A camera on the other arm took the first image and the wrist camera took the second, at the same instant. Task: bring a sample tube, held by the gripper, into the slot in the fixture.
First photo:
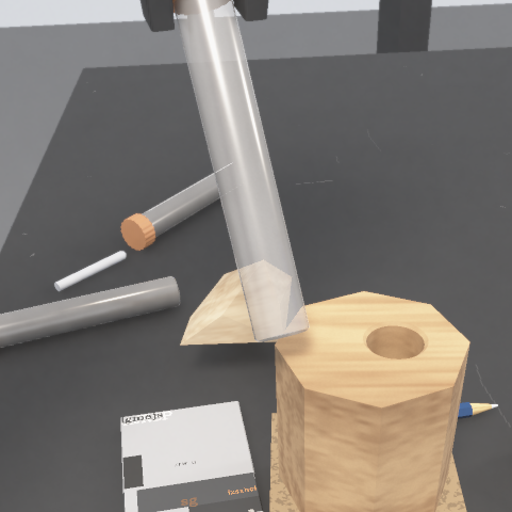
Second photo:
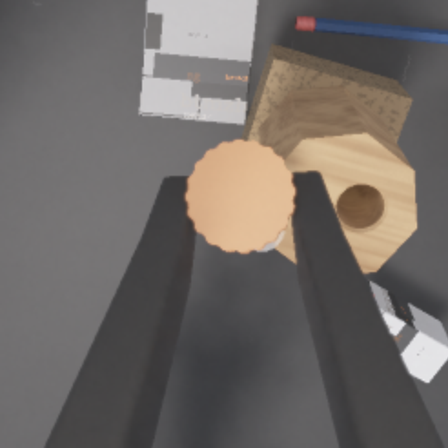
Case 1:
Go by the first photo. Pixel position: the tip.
(282, 335)
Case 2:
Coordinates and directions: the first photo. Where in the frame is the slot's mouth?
(395, 339)
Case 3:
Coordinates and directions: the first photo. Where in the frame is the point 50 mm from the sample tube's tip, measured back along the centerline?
(248, 190)
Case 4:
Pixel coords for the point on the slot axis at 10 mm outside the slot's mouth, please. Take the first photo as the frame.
(397, 316)
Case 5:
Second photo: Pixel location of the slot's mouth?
(361, 207)
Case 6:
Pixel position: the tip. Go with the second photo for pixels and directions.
(261, 226)
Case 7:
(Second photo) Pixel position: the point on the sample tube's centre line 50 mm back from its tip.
(256, 217)
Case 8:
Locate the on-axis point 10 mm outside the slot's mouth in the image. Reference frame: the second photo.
(365, 220)
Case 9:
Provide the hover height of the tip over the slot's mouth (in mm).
12.2 mm
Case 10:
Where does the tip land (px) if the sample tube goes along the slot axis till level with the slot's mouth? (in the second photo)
(261, 211)
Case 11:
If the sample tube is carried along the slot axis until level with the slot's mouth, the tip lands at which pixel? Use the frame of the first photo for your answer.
(283, 364)
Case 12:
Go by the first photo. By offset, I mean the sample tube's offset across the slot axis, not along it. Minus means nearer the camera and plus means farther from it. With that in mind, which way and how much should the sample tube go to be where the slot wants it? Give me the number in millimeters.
+16.8 mm
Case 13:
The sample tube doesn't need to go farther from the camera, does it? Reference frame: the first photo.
Yes, it does.
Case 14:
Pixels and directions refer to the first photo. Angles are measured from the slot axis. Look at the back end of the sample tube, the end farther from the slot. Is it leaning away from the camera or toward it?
Away
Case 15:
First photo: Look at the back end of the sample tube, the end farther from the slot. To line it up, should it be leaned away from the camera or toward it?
Toward it
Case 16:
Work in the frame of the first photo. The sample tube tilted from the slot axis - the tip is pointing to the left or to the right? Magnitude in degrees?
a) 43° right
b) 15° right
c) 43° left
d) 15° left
b
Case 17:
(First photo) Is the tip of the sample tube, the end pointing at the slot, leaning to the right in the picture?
Yes
